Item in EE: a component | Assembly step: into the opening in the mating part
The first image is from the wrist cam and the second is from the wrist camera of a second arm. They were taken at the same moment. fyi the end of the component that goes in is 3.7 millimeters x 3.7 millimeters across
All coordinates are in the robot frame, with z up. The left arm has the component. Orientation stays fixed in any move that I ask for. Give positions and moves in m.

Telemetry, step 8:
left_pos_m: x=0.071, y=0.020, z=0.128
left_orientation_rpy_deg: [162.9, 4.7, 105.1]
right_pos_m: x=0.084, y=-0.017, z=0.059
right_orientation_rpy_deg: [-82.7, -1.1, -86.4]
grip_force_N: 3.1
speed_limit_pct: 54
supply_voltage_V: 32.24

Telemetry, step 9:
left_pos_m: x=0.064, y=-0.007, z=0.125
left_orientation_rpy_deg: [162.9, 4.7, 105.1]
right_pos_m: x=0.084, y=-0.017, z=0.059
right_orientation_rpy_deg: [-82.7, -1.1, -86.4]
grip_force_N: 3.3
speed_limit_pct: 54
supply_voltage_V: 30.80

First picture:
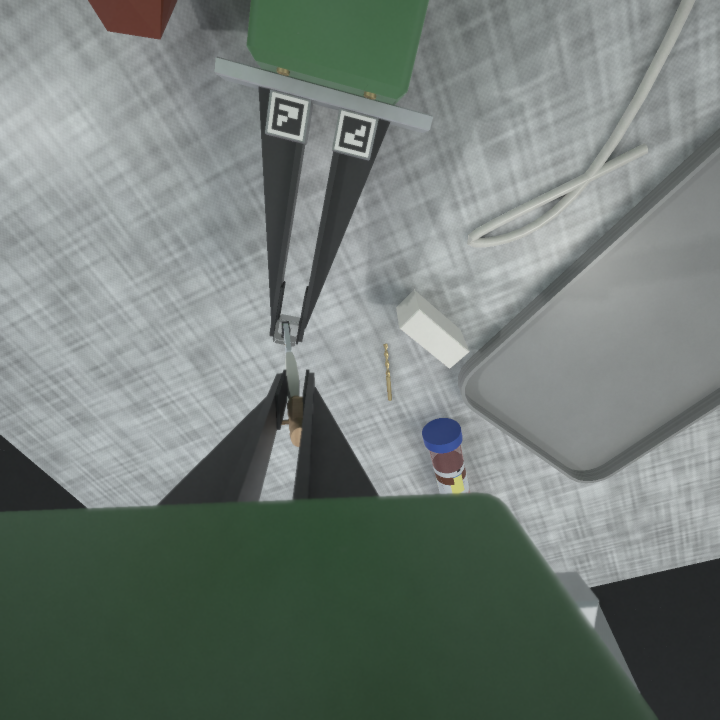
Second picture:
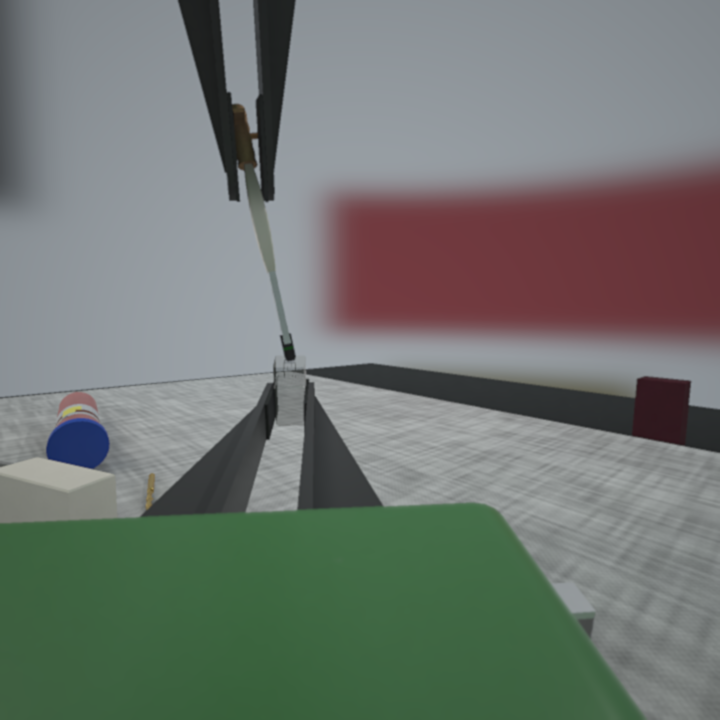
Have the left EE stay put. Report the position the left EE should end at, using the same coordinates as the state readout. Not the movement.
x=0.064, y=-0.007, z=0.125
